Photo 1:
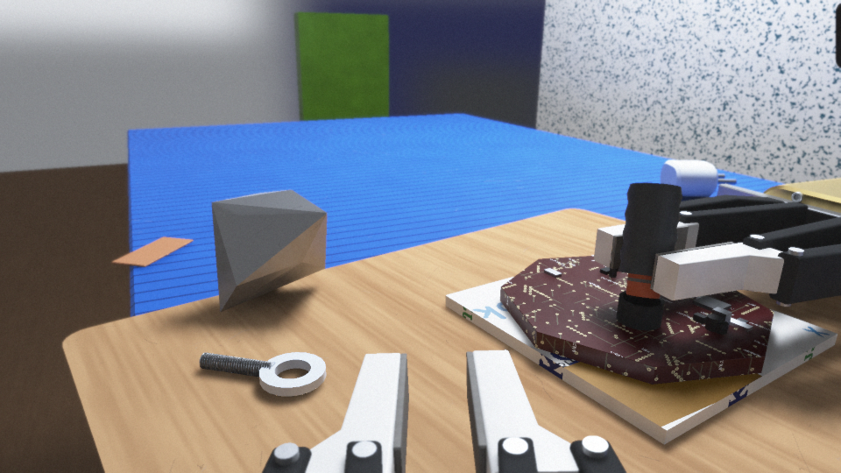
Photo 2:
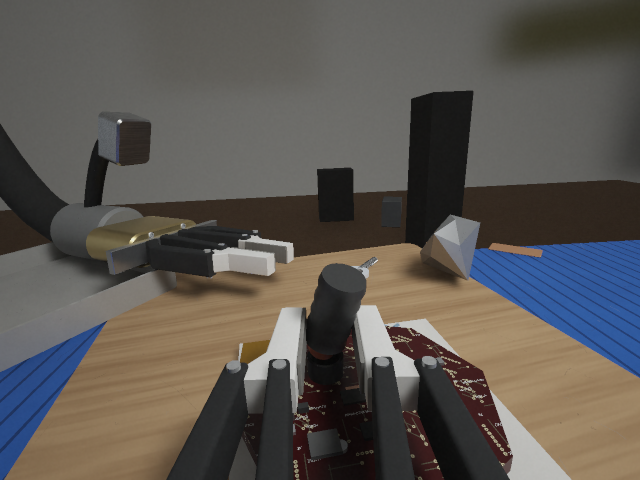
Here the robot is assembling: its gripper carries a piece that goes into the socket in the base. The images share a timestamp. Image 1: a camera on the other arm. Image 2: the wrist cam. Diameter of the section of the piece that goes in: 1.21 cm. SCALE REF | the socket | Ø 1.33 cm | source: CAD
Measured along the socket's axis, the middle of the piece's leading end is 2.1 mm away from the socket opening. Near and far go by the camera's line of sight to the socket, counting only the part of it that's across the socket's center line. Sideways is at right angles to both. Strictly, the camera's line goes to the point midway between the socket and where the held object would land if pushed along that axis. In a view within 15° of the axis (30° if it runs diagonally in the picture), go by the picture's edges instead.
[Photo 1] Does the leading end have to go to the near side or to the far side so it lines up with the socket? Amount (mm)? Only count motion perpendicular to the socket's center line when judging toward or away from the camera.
far side, 2.3 mm
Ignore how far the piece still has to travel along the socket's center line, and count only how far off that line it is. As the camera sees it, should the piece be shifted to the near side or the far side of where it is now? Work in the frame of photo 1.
the far side
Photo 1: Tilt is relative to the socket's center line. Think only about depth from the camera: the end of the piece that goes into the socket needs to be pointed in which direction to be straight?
Away from the camera
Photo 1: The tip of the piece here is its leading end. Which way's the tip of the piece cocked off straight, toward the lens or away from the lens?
Toward
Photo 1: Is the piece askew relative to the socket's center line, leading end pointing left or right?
right
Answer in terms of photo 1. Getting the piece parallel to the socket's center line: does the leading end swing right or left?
left
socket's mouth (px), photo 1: (641, 298)
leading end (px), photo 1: (642, 296)
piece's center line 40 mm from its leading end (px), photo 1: (654, 191)
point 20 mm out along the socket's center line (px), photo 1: (649, 249)
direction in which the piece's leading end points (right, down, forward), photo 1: [-0.11, 0.99, 0.01]
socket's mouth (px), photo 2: (325, 355)
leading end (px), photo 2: (321, 349)
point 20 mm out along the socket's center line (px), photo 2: (323, 316)
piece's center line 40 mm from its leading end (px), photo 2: (343, 280)
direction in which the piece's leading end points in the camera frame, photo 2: [-0.21, 0.84, 0.50]
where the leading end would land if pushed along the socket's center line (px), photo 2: (321, 353)
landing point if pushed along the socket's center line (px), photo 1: (641, 301)
